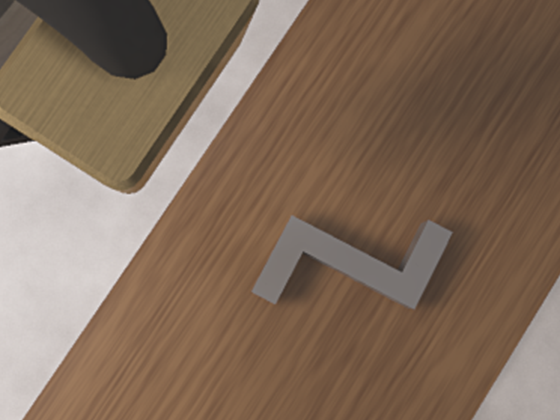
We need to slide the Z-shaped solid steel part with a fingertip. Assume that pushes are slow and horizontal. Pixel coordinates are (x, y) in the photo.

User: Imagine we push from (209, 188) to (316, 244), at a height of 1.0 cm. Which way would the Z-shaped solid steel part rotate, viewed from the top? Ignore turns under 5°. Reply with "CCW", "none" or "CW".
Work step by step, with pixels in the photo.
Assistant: In the photo, it goes mostly right.
The center of mass is at (350, 262).
The push's line passes through the center of mass.
Pushing right, through the center of mass, slides it with almost no turn.
Answer: none
